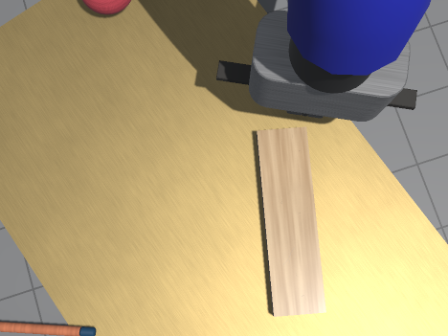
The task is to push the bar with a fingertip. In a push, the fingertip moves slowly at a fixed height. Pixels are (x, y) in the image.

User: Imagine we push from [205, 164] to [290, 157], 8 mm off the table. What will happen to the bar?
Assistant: It slides, and turns clockwise by about 25° (seen from above).

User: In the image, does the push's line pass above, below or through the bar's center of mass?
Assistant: Above it

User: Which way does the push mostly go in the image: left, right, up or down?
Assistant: right
